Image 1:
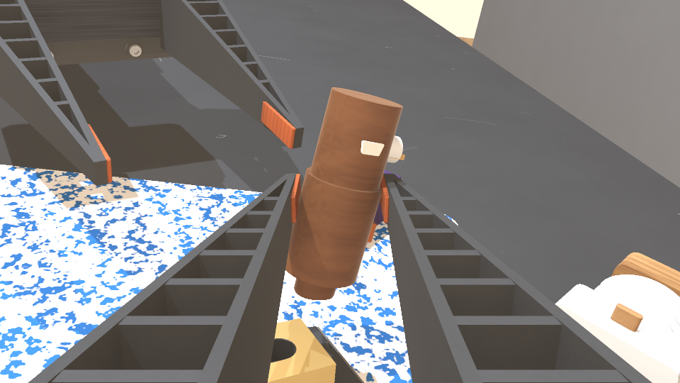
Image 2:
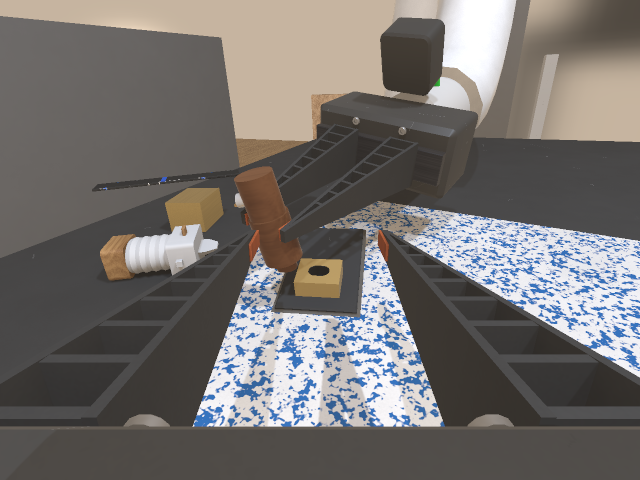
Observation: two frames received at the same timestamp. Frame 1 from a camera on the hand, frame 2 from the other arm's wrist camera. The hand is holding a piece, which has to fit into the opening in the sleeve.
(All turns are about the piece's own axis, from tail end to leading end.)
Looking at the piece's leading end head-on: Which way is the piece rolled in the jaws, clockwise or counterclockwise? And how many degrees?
Clockwise, 26 degrees

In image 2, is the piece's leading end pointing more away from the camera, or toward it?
Away
